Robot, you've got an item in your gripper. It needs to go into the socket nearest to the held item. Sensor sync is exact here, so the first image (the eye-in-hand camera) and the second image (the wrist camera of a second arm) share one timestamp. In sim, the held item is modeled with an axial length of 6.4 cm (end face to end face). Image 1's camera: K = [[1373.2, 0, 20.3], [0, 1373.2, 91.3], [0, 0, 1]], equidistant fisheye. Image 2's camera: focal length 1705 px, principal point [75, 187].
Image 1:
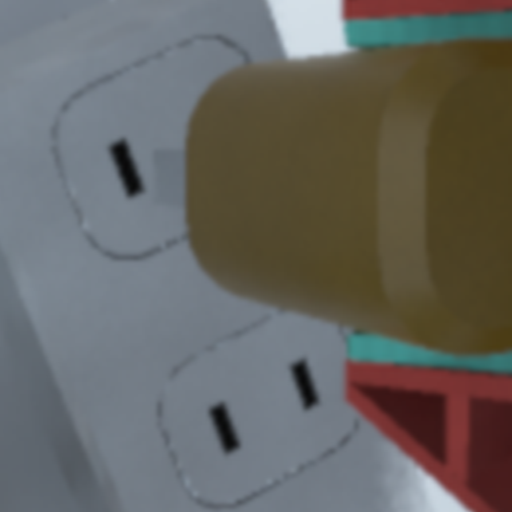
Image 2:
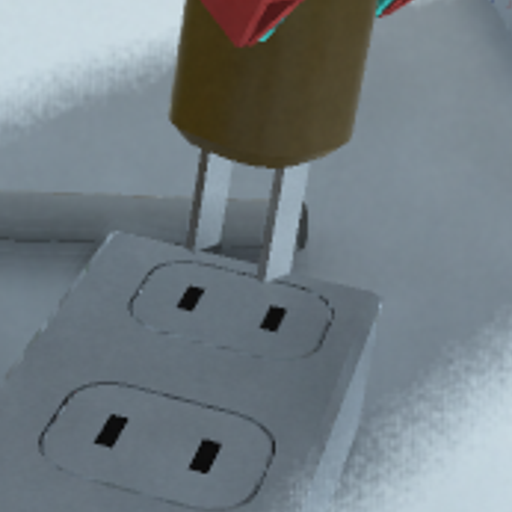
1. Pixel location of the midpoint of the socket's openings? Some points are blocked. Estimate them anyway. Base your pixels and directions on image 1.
[170, 147]
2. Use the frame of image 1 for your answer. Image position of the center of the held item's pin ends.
[209, 174]
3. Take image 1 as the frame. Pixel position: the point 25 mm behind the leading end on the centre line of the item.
[301, 181]
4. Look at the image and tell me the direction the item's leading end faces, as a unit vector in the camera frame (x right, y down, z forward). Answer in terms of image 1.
[-0.25, 0.03, 0.97]
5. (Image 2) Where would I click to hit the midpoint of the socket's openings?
[231, 308]
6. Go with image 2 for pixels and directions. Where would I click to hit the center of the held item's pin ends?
[236, 263]
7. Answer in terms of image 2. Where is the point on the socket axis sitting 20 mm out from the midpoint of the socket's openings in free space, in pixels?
[249, 188]
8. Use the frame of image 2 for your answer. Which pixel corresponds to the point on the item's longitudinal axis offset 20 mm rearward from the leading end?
[259, 132]
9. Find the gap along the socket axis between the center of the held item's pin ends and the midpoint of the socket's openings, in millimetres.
9.1 mm
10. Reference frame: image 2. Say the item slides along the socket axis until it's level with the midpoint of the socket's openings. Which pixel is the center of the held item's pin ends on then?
[229, 316]
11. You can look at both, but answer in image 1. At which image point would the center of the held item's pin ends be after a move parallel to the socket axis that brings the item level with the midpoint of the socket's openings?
[179, 165]
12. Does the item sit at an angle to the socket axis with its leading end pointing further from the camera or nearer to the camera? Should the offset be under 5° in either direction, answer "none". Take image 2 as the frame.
Nearer
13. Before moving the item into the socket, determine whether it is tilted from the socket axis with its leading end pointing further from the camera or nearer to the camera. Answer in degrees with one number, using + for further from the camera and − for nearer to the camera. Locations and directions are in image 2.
-6
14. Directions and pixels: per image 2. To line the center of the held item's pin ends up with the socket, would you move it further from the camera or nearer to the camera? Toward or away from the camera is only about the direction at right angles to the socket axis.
Further
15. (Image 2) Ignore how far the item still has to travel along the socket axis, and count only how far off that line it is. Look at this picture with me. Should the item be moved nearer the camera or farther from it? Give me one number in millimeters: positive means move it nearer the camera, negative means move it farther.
-2.6 mm
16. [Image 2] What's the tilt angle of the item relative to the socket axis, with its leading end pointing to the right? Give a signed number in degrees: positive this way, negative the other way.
-1
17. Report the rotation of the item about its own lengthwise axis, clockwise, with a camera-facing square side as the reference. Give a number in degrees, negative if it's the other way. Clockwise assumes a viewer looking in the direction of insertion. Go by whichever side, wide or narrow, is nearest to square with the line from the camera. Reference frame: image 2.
33
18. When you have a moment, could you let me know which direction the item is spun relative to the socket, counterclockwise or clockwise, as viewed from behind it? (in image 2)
Clockwise
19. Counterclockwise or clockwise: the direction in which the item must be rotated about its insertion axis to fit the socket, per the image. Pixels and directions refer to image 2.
counterclockwise
